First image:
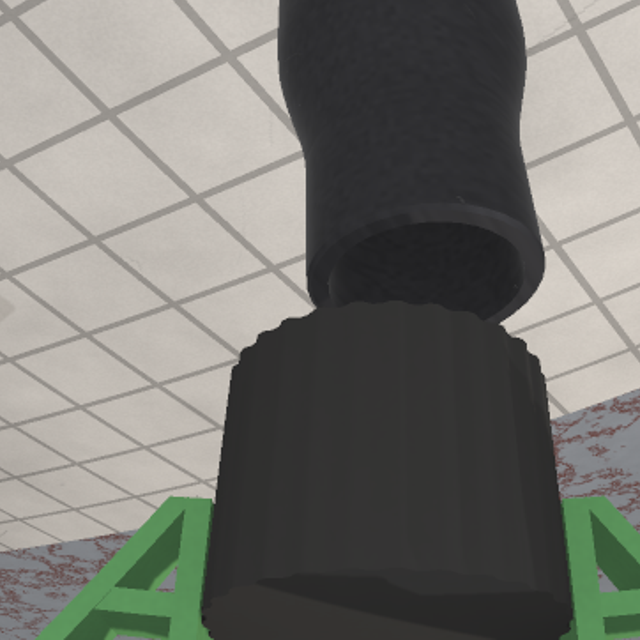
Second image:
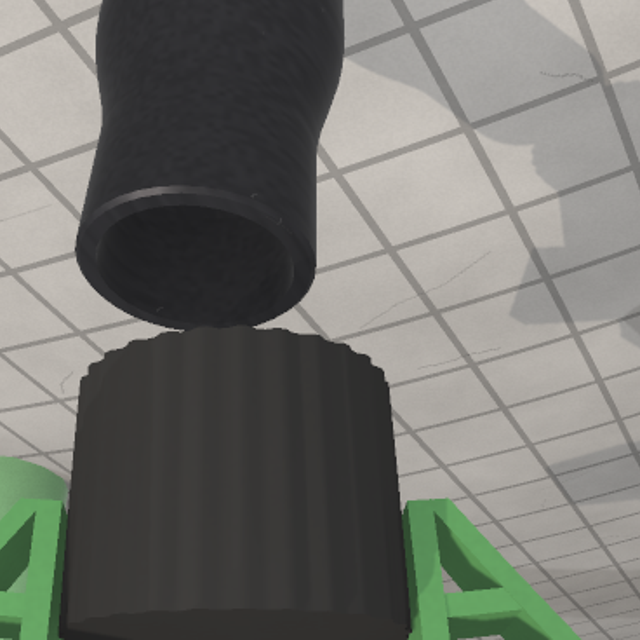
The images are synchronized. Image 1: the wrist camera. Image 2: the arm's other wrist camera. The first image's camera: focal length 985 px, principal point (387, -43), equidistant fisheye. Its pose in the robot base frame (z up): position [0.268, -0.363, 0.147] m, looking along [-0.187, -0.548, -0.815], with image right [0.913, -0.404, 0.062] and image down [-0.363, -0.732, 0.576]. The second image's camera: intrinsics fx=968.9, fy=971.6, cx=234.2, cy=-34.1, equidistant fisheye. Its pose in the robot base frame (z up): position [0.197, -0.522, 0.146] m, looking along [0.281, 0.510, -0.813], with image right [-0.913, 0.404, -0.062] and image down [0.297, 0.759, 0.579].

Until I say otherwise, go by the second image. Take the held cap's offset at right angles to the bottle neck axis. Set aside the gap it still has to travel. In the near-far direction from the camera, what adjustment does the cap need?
Move it nearer the camera.
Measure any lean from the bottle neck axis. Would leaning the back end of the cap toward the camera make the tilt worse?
No
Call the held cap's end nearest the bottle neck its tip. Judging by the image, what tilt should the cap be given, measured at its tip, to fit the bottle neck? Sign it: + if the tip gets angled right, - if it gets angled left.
3.9°
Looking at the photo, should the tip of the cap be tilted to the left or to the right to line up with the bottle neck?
To the right.
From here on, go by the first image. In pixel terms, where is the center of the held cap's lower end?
(387, 395)
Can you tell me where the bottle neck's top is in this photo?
(427, 283)
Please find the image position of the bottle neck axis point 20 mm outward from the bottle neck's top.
(445, 445)
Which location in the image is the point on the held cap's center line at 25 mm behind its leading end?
(386, 631)
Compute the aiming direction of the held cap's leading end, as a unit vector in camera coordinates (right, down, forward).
[0.00, -0.52, 0.85]
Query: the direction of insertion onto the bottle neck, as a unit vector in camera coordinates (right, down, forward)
[-0.06, -0.58, 0.82]
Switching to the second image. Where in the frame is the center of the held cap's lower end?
(234, 399)
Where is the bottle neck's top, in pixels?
(194, 269)
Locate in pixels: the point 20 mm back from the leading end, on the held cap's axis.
(234, 590)
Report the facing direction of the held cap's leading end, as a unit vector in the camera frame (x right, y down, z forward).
[0.00, -0.63, 0.78]
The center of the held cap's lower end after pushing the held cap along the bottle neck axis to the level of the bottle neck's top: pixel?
(242, 282)
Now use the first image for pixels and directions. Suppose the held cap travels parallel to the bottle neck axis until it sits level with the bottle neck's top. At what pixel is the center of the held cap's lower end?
(379, 276)
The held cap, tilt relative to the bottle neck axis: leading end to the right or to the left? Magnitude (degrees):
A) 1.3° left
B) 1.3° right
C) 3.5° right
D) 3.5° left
C
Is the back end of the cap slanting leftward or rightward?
It slants leftward.
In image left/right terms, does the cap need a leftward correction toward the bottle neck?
No
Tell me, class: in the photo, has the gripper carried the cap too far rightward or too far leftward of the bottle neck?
It has carried it too far leftward.
